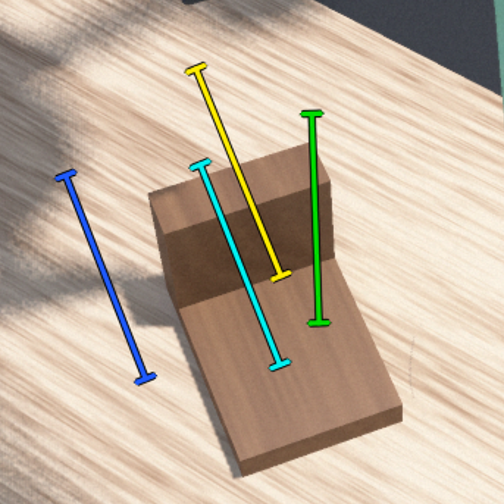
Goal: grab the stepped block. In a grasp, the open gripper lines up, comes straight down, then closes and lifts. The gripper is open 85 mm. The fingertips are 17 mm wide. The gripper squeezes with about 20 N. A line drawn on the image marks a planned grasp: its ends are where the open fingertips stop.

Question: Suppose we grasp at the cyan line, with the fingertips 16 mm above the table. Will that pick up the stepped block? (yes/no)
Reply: yes
